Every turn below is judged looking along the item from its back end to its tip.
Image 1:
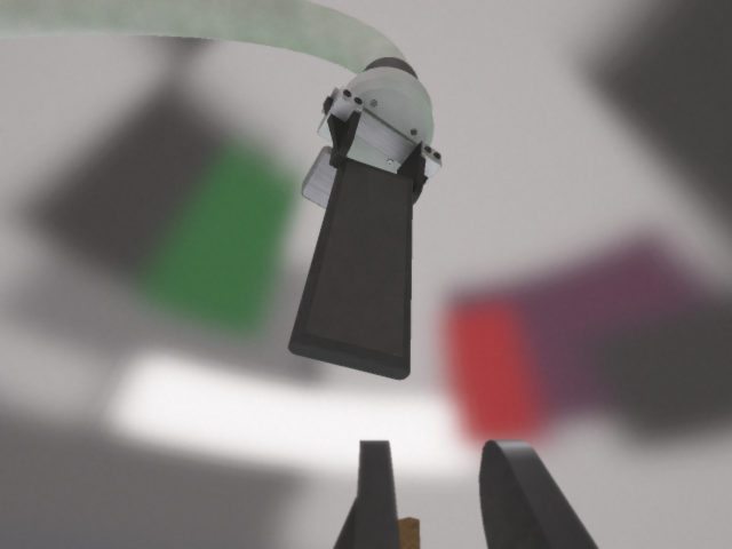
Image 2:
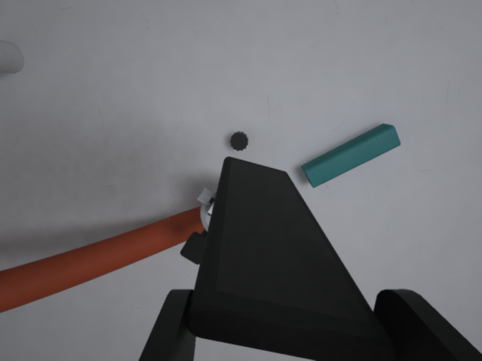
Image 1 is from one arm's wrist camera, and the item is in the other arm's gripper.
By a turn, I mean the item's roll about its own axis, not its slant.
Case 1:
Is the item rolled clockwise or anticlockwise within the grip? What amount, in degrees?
15° clockwise
